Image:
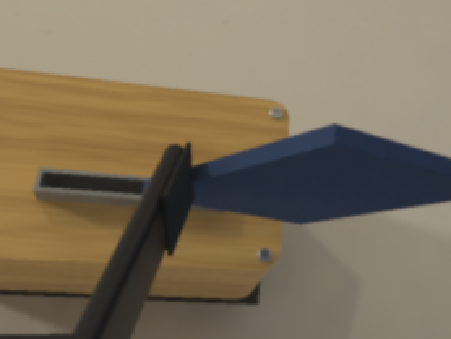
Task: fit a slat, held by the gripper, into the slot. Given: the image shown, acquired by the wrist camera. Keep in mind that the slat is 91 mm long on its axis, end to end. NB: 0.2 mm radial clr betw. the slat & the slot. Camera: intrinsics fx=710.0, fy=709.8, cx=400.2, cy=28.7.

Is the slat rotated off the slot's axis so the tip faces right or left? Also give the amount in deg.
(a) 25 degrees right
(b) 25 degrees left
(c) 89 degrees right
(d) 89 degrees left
b
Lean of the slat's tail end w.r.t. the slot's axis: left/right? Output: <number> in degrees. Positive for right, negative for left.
25
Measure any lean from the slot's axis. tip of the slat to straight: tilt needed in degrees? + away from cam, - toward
-5°
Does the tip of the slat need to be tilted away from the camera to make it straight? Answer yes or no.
no
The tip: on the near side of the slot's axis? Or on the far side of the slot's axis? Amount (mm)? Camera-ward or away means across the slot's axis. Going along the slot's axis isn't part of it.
near side, 6.0 mm
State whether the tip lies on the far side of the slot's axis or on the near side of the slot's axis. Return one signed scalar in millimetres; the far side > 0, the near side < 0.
-6.0
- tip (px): (227, 204)
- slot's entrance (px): (135, 186)
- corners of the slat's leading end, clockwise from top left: (144, 180), (301, 211), (300, 224), (141, 196)
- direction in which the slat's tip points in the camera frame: [-0.68, 0.28, 0.68]
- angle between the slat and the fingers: 54 degrees
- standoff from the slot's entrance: 14.0 mm
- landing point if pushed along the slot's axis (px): (223, 215)
